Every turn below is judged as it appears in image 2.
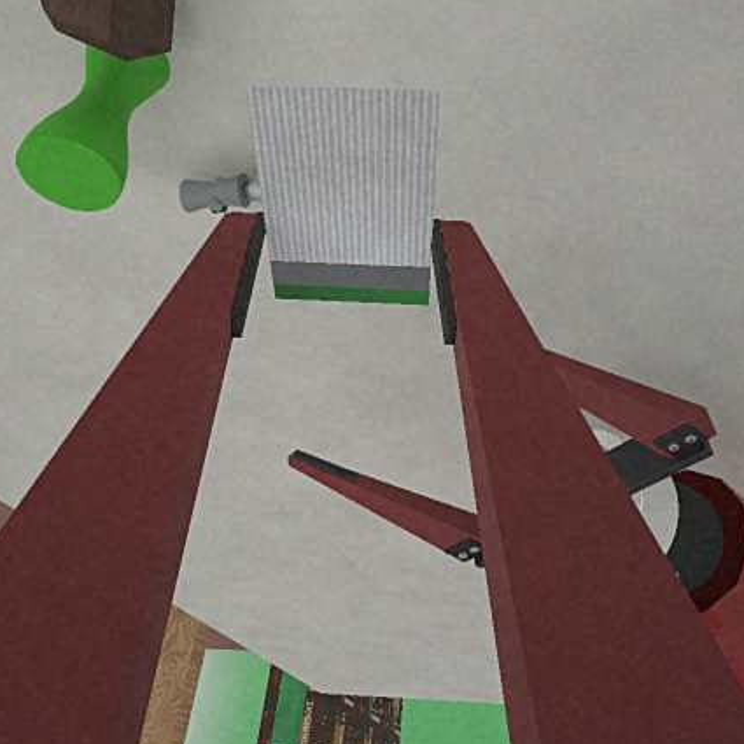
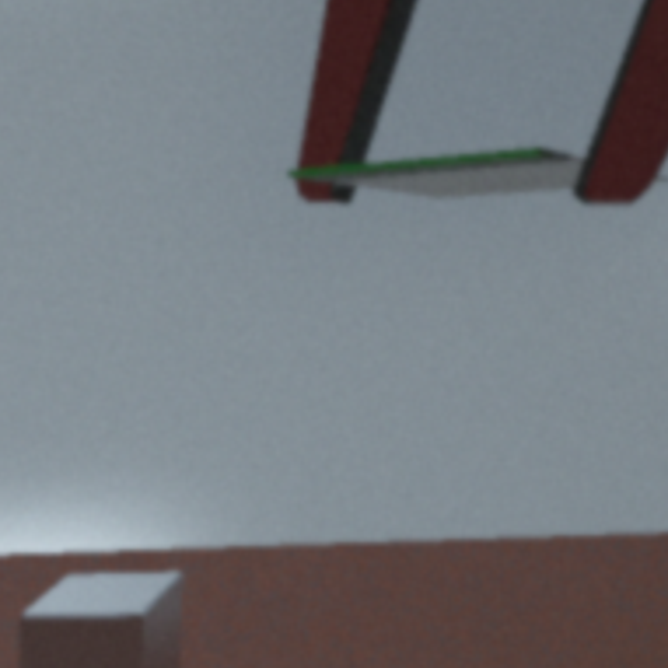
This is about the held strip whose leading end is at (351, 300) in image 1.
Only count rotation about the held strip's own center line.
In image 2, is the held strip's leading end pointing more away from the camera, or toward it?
Toward

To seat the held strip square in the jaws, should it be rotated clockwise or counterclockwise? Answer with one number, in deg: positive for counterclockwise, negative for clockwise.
-4

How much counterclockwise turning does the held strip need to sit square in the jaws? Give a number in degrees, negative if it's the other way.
-4
